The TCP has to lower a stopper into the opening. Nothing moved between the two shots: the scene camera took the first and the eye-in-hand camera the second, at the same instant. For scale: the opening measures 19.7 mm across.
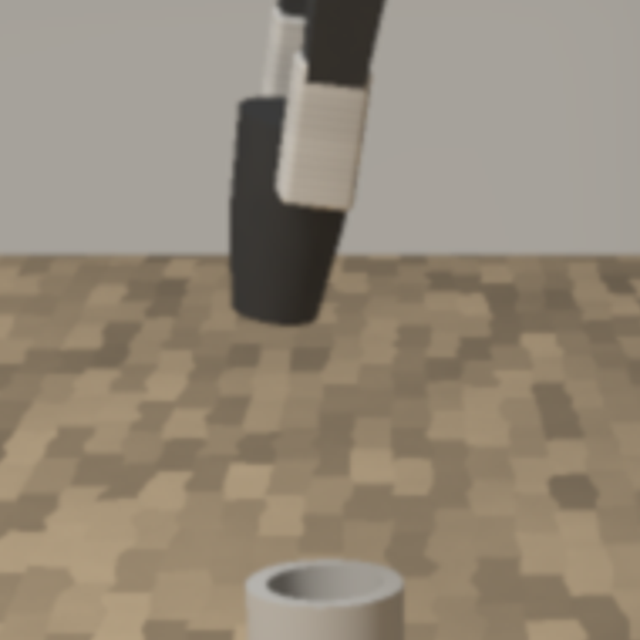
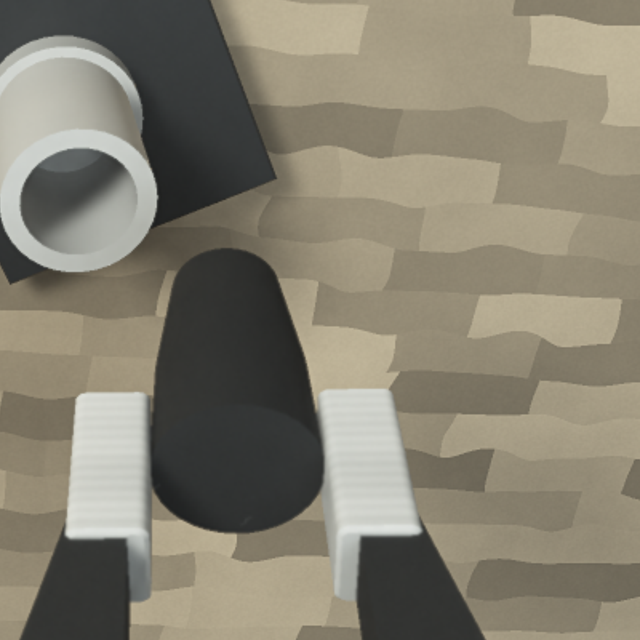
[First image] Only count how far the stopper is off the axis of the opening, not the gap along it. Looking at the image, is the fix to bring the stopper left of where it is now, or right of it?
The fix is to bring it right.
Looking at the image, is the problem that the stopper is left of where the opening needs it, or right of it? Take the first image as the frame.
It's left of it.
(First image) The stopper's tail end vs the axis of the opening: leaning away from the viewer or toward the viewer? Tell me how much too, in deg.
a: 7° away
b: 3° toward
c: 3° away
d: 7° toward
d
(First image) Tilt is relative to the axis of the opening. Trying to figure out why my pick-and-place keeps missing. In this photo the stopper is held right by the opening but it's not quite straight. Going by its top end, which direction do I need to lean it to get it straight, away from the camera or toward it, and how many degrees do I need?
Away from the camera, 7°
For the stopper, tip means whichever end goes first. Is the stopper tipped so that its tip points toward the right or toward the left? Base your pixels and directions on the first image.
Its tip points toward the left.
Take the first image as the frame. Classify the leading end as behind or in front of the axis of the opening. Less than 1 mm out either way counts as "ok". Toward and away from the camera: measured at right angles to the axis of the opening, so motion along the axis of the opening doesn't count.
Behind
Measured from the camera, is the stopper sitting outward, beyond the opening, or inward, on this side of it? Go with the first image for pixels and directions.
Outward
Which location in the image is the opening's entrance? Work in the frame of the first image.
(324, 582)
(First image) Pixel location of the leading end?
(274, 310)
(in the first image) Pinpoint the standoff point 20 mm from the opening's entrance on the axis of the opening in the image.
(322, 467)
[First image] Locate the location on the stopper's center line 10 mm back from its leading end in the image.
(282, 254)
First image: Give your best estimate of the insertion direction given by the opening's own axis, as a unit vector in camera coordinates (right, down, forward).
[-0.02, 0.95, 0.31]
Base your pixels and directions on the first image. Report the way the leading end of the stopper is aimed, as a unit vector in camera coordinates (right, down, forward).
[-0.18, 0.90, 0.40]
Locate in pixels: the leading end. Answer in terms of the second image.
(225, 291)
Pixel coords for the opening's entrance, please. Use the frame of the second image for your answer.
(78, 202)
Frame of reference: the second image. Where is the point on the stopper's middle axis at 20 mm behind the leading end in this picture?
(232, 390)
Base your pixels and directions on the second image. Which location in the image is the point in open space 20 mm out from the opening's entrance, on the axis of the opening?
(89, 258)
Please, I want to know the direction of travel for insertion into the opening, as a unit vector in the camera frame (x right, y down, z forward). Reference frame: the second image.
[-0.11, -0.39, 0.92]
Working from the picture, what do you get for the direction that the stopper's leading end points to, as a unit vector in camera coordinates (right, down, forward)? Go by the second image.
[0.03, -0.52, 0.86]
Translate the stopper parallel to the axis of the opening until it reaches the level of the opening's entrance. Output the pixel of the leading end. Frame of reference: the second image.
(178, 164)
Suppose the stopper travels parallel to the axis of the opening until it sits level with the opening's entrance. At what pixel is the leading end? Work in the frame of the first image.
(280, 555)
